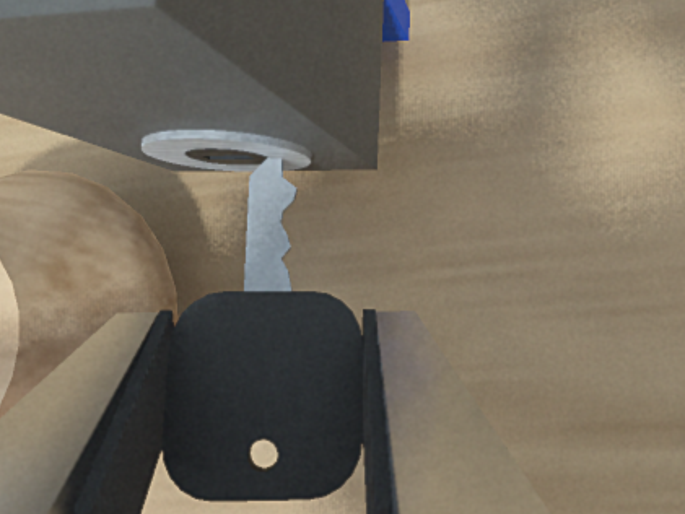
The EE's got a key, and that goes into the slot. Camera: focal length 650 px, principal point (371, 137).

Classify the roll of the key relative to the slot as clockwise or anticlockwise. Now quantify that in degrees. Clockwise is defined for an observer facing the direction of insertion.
clockwise, 18 degrees

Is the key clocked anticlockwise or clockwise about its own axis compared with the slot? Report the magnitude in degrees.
clockwise, 18 degrees

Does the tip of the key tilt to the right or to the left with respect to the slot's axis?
left

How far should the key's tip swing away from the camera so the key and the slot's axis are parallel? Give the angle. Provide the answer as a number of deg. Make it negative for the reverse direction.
-4

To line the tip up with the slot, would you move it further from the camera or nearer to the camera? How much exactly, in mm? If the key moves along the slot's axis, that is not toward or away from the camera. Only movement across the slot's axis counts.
further, 2 mm

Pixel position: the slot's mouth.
(228, 157)

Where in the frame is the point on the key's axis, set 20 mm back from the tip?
(270, 289)

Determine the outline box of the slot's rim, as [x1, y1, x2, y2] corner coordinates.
[201, 155, 254, 159]

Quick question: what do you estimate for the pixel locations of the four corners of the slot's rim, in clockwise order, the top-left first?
(201, 155), (247, 155), (254, 158), (209, 159)

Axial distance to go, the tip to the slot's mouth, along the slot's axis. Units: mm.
0 mm

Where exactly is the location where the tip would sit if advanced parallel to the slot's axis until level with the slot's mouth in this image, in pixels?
(275, 158)

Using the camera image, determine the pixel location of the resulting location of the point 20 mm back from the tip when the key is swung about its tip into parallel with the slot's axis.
(265, 289)

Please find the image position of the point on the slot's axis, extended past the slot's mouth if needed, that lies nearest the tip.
(227, 158)
